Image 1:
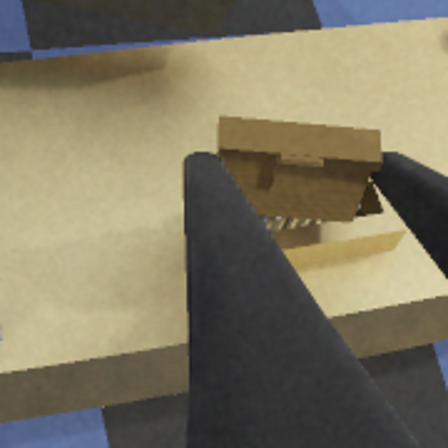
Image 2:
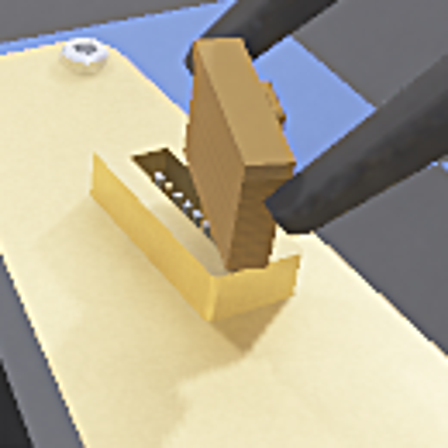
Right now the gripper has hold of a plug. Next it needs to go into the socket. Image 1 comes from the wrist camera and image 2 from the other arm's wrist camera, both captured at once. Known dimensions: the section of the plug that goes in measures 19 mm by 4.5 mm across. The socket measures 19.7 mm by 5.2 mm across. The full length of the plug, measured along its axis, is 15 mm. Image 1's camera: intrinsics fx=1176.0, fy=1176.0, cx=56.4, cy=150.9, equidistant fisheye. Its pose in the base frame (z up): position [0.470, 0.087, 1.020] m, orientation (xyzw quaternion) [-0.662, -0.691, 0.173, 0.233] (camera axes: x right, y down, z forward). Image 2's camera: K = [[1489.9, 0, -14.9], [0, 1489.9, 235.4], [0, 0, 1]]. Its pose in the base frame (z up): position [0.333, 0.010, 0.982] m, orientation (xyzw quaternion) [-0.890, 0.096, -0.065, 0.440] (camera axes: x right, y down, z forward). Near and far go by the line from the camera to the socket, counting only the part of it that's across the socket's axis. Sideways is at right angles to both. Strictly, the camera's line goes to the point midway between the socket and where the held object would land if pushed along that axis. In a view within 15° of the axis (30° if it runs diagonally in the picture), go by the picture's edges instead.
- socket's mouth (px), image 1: (315, 206)
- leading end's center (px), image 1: (282, 204)
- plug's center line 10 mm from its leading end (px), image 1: (294, 161)
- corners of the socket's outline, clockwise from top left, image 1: (243, 200), (372, 181), (384, 212), (254, 233)
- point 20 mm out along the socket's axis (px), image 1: (358, 124)
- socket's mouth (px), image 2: (193, 198)
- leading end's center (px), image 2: (223, 209)
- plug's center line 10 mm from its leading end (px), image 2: (236, 136)
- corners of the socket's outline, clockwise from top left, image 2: (128, 157), (167, 147), (264, 242), (223, 254)
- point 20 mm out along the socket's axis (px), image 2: (216, 38)
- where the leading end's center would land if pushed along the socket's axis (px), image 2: (221, 225)
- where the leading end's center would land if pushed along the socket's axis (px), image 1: (278, 212)
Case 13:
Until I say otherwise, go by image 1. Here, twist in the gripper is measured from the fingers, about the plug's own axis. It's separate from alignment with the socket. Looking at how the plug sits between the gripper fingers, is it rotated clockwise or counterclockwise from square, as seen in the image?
Clockwise
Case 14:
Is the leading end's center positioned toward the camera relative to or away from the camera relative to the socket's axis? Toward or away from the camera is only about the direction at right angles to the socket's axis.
toward
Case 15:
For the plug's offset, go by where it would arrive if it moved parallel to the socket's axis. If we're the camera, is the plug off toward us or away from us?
toward us
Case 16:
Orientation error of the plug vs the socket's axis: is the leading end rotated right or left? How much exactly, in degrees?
6° right
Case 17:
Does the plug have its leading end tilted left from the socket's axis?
no
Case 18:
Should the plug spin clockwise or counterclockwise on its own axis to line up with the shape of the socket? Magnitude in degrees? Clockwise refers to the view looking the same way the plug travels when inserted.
18° counterclockwise
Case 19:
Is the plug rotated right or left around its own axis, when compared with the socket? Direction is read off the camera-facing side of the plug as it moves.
left
